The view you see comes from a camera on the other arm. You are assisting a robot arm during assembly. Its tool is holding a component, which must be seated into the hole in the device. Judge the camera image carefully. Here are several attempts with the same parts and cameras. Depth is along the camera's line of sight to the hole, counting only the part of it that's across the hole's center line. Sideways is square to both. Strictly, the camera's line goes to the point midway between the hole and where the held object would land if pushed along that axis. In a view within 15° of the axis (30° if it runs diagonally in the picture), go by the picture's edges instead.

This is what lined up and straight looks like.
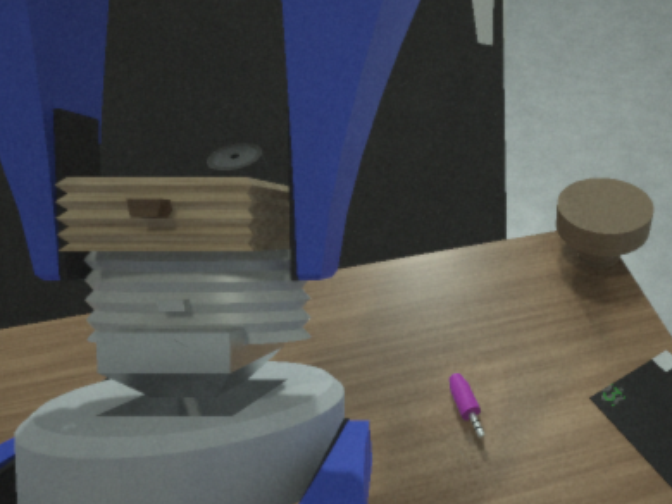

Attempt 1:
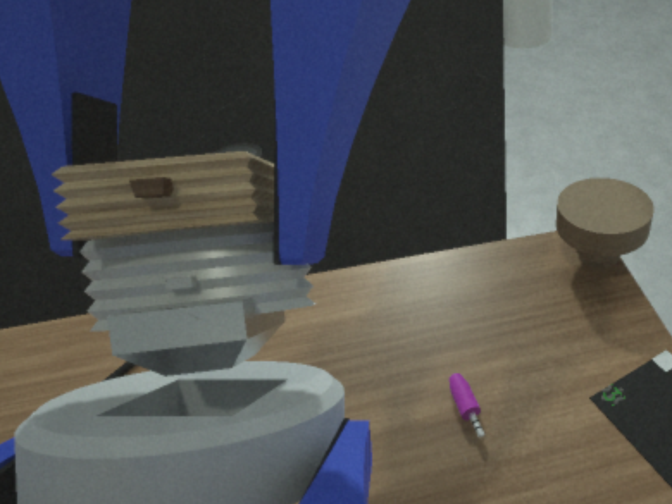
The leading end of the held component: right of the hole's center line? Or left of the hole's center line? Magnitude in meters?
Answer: Right, 0.0019 m
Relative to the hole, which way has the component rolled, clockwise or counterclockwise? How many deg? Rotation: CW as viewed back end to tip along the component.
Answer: Counterclockwise, 6°
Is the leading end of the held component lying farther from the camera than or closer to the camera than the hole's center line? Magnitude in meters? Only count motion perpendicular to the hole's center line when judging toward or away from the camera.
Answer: Farther, 0.0026 m
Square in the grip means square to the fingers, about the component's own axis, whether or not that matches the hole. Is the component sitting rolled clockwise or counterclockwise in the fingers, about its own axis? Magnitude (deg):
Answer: Counterclockwise, 11°
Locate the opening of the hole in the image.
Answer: (202, 395)
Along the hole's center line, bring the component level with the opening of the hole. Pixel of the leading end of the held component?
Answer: (213, 391)
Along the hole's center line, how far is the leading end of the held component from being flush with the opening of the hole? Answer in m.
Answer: 0.0051 m

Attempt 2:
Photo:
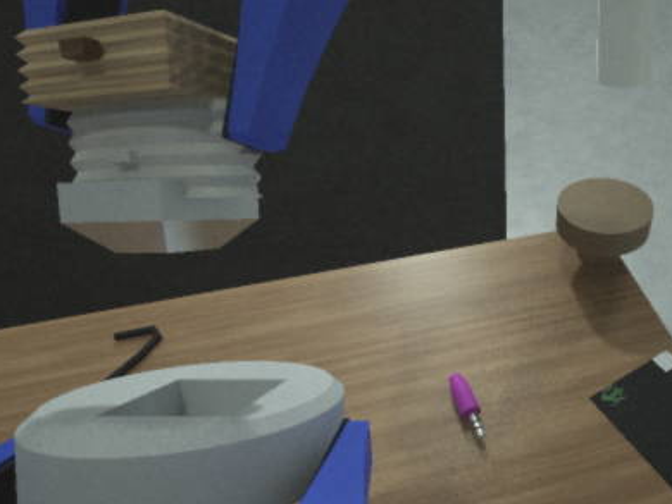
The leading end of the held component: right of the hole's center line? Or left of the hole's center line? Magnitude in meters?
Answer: Left, 0.0047 m
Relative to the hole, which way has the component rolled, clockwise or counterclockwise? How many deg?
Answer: Clockwise, 16°
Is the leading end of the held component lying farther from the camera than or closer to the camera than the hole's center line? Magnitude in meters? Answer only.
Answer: Farther, 0.0042 m
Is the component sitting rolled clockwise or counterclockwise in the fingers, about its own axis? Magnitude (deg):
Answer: Counterclockwise, 1°
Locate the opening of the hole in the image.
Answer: (202, 395)
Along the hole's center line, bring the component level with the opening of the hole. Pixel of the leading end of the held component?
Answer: (173, 394)
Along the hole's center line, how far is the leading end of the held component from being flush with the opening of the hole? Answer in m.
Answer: 0.0278 m

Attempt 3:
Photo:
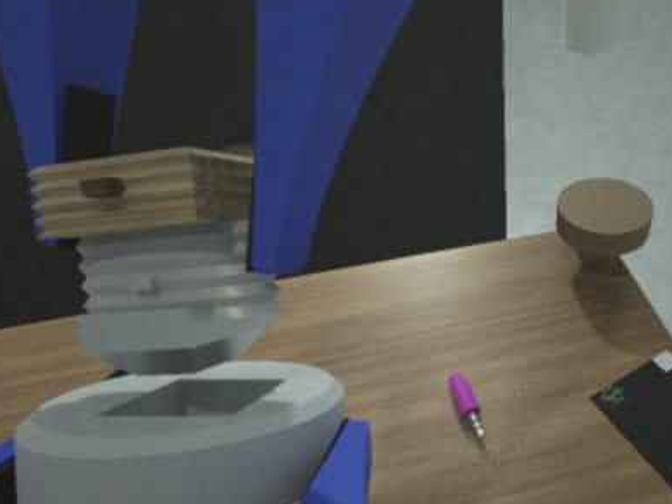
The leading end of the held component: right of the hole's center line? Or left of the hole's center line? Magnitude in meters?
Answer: Left, 0.0019 m
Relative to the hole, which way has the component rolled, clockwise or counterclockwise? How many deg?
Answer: Clockwise, 11°
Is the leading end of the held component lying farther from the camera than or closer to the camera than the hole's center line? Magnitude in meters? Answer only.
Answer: Farther, 0.0021 m
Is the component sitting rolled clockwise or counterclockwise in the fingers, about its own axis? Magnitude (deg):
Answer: Counterclockwise, 1°
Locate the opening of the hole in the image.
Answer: (202, 395)
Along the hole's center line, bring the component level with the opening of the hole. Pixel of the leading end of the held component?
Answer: (190, 394)
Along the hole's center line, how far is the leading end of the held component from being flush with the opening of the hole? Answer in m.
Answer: 0.0054 m

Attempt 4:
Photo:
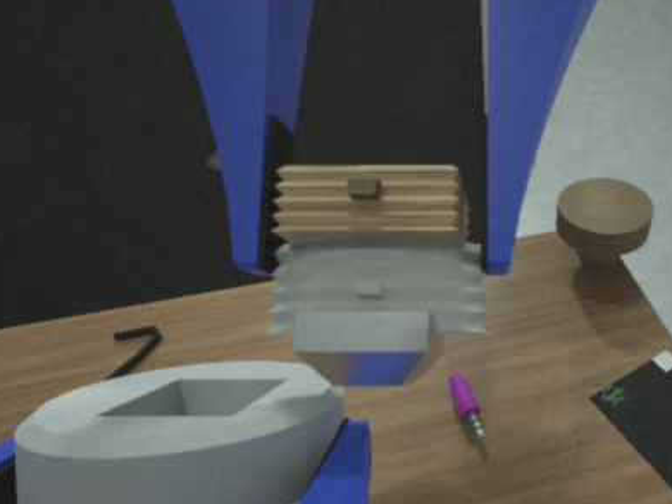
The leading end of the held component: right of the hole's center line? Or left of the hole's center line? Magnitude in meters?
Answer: Right, 0.0302 m
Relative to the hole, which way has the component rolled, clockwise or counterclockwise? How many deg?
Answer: 0°
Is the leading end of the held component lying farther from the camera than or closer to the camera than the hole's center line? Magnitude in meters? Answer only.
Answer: Closer, 0.0151 m
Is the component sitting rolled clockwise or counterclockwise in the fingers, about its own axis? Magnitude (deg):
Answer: 0°
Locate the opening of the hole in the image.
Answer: (202, 395)
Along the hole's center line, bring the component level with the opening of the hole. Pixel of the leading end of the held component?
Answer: (375, 399)
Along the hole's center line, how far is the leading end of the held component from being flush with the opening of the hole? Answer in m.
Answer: 0.0028 m

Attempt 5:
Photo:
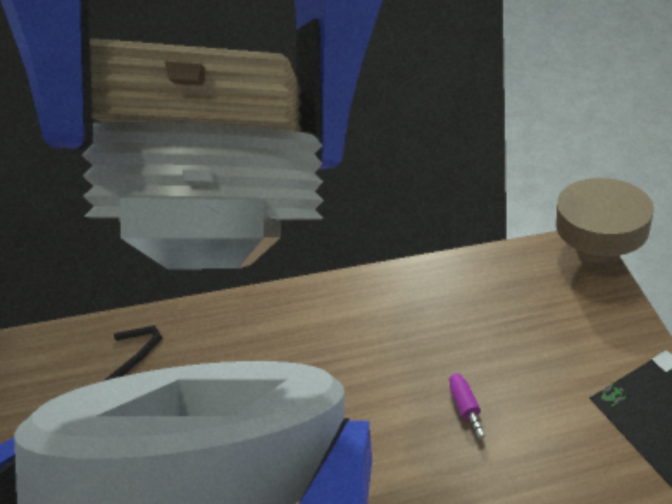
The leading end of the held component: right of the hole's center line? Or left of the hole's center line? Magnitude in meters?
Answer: Right, 0.0023 m
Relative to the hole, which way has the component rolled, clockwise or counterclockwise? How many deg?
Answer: Counterclockwise, 15°
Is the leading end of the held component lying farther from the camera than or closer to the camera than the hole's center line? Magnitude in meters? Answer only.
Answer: Farther, 0.0033 m
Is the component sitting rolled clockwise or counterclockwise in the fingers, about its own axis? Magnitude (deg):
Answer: Clockwise, 29°
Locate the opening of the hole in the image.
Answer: (202, 395)
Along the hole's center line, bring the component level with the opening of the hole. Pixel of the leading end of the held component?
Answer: (215, 389)
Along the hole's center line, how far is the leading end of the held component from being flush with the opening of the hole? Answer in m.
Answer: 0.0245 m

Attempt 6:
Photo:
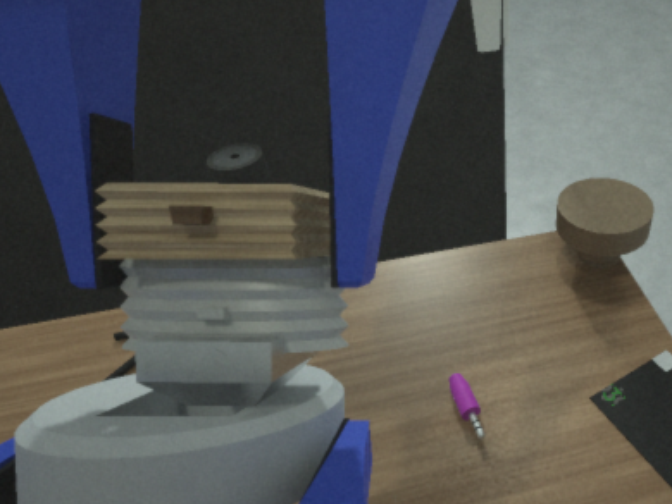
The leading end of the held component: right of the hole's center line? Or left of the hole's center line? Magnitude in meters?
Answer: Right, 0.0060 m
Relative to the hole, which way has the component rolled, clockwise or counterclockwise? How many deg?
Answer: 0°
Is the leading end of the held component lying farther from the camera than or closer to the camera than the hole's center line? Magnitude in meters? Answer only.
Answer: Closer, 0.0049 m
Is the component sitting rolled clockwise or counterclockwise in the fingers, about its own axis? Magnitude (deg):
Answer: 0°
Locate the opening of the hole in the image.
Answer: (202, 395)
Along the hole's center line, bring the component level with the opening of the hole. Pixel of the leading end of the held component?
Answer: (237, 398)
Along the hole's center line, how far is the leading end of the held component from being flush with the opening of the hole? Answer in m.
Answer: 0.0004 m

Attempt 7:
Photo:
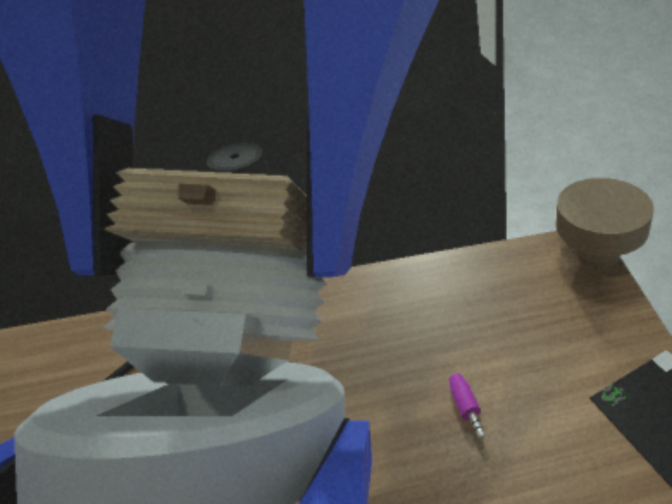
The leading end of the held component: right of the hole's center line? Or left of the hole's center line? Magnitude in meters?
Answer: Right, 0.0003 m
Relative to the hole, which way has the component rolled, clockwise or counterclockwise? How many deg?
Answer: 0°
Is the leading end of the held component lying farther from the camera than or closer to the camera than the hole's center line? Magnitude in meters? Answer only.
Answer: Farther, 0.0002 m
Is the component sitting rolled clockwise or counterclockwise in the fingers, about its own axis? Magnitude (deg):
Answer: 0°
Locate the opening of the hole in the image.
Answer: (202, 395)
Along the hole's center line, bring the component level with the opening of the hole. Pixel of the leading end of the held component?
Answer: (203, 395)
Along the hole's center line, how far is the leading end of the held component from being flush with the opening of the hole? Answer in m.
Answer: 0.0021 m
